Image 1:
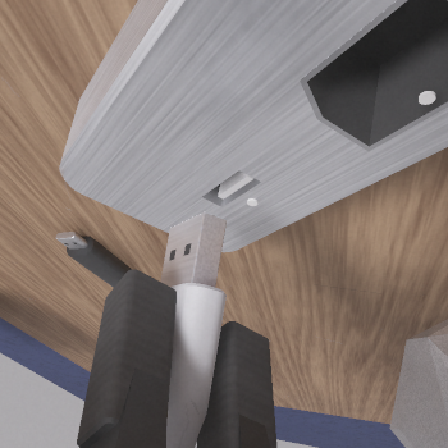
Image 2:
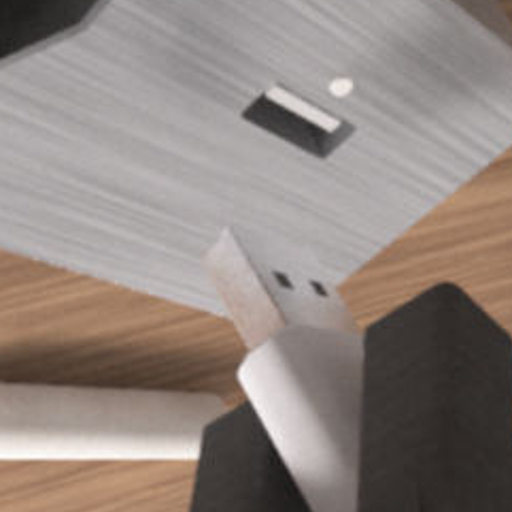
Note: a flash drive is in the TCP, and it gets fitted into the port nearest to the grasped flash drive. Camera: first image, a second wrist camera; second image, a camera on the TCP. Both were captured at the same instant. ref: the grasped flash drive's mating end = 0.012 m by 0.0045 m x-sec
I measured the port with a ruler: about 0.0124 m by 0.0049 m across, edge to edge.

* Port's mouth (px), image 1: (230, 190)
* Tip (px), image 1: (197, 223)
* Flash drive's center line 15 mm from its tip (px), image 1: (182, 309)
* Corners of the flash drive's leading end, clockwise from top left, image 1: (169, 227), (204, 210), (227, 219), (191, 234)
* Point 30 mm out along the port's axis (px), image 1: (198, 341)
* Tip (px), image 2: (256, 253)
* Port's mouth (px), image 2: (300, 122)
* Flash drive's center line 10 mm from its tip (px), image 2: (307, 338)
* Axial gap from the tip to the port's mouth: 11.7 mm
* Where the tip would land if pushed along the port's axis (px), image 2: (220, 157)
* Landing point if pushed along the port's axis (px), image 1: (210, 163)

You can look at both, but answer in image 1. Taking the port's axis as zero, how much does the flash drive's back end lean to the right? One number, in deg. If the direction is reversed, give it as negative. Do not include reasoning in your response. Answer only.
+2.2

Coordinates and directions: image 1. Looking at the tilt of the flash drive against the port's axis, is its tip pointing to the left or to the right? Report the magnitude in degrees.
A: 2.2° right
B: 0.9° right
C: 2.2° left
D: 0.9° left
C

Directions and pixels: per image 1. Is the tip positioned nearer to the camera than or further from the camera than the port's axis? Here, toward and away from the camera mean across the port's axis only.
Nearer

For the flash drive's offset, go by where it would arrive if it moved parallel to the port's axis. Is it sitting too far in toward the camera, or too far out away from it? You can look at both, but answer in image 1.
Too far in toward the camera

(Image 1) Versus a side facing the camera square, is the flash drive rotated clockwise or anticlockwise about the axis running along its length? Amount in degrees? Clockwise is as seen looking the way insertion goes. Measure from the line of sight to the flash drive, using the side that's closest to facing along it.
26.9° clockwise

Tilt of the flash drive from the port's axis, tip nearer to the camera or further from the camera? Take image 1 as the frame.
Nearer

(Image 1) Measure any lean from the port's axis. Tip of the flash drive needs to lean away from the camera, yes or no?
Yes

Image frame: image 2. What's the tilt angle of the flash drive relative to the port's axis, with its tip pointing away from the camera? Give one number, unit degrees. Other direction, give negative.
-3.0

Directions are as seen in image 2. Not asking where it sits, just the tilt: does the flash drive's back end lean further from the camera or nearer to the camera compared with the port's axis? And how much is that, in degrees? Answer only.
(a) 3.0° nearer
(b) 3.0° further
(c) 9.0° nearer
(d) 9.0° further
b
